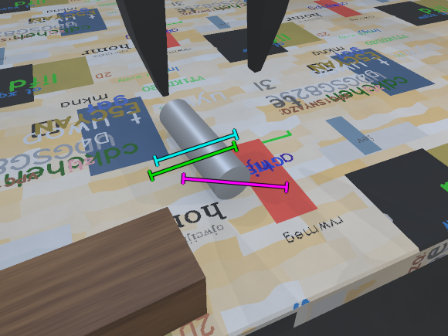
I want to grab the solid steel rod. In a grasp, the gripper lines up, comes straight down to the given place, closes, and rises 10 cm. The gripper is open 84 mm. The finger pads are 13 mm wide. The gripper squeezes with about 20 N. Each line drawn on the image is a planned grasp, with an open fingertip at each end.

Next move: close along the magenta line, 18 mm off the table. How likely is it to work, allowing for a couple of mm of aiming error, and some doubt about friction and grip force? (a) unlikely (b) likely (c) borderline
a
